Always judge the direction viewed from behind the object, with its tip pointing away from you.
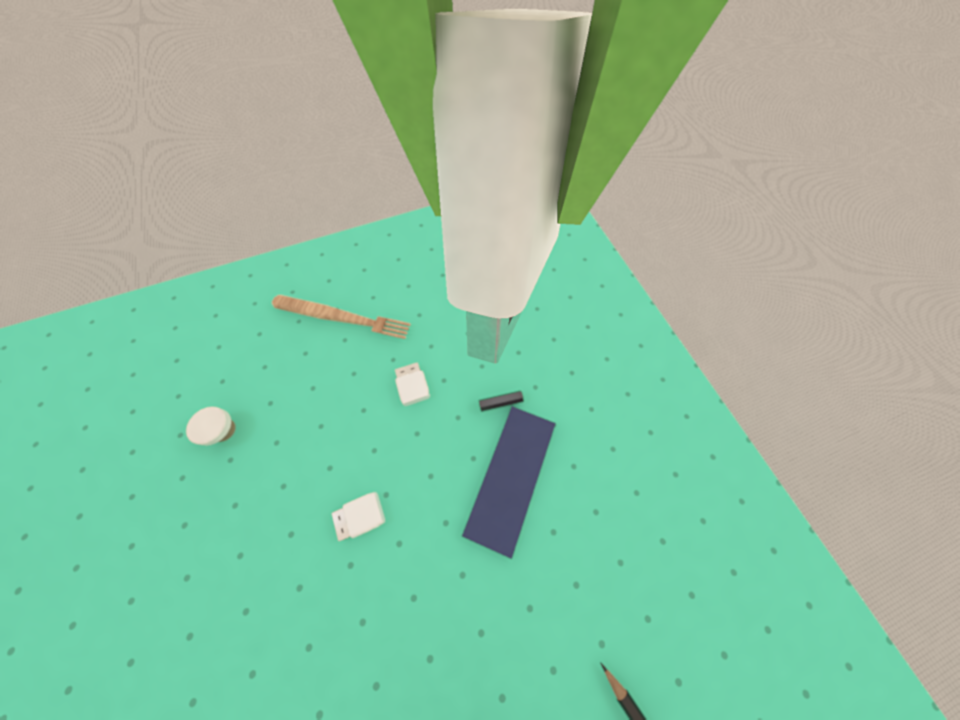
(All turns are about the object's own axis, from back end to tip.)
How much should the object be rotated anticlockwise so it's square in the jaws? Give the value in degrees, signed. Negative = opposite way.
16.0
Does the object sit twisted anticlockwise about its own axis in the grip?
No
